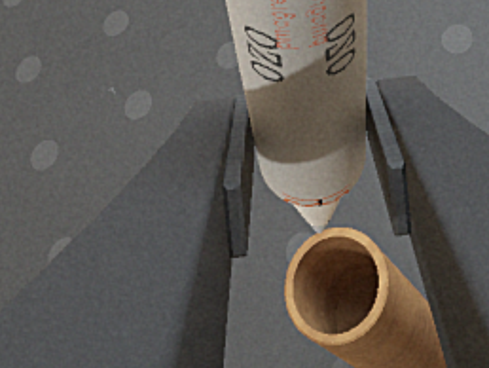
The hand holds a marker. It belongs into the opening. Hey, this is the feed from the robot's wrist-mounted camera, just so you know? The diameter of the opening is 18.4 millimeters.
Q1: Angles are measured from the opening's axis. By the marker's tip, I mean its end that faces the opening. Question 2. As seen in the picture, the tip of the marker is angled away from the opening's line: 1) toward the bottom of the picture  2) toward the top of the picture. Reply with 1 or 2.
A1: 1
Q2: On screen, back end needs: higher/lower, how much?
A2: Lower, 4°
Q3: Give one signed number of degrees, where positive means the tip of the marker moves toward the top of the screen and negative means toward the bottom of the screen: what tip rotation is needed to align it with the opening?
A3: 4
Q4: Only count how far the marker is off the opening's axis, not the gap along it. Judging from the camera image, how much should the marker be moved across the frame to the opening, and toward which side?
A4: 4.9 mm toward the left
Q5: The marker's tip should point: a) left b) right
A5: b
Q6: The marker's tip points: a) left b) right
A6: a
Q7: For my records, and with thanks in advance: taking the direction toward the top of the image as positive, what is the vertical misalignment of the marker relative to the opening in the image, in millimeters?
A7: +3.1 mm
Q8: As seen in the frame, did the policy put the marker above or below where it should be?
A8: Above
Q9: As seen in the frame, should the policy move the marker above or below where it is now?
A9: Below
